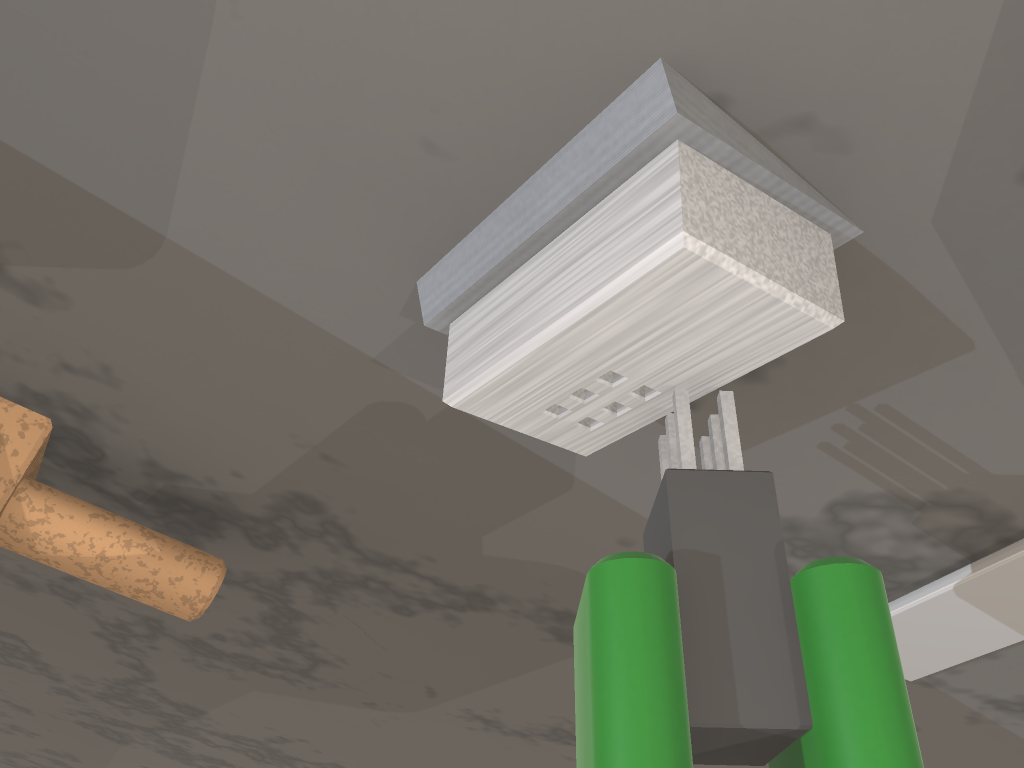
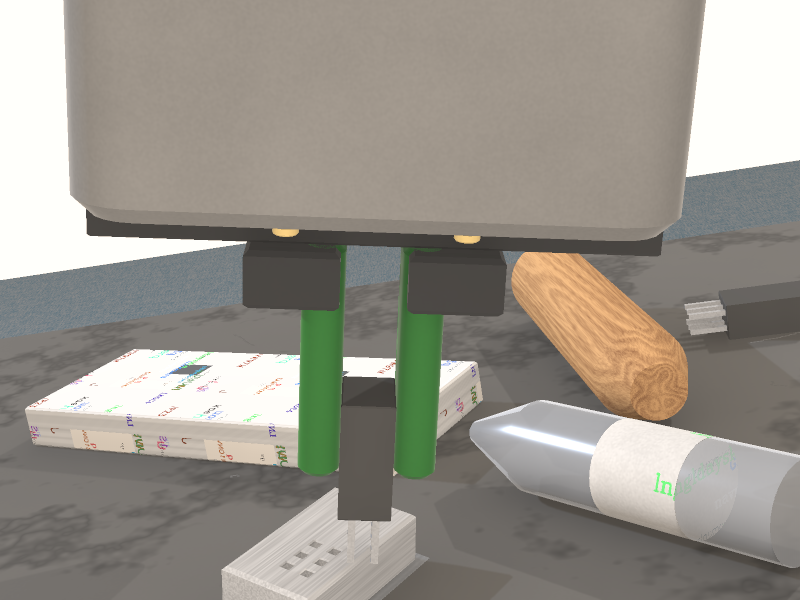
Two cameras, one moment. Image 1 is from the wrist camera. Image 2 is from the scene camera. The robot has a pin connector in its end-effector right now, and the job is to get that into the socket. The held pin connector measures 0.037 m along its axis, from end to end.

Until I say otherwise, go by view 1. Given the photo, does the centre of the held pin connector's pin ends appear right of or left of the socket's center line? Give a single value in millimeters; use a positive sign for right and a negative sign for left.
11.0
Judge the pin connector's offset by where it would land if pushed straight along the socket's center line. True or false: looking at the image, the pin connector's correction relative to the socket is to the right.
False
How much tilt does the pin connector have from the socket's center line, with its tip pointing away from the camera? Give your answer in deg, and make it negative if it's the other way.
3
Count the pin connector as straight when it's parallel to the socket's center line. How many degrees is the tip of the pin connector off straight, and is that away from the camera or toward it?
3°, away from the camera
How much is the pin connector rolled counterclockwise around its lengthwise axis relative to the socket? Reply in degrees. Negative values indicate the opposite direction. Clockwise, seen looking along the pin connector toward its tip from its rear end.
34
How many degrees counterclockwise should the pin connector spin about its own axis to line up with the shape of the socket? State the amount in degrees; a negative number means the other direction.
-34
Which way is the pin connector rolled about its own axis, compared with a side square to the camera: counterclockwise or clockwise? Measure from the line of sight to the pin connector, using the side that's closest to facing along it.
clockwise
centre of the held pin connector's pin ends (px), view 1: (693, 417)
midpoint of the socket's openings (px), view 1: (599, 402)
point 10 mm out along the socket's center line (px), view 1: (599, 479)
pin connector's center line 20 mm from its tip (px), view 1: (711, 578)
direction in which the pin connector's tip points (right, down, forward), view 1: [0.02, -0.83, 0.55]
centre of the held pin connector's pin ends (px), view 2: (362, 549)
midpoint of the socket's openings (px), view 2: (311, 558)
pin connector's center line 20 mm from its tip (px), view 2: (365, 465)
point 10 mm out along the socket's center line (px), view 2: (310, 518)
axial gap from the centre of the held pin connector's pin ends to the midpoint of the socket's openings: 1.7 mm
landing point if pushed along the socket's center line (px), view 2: (362, 556)
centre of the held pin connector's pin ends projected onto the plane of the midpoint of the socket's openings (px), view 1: (693, 404)
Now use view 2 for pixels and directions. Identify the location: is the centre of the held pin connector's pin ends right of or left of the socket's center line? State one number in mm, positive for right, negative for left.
11.0
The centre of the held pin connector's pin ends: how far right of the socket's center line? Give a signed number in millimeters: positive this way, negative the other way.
11.0
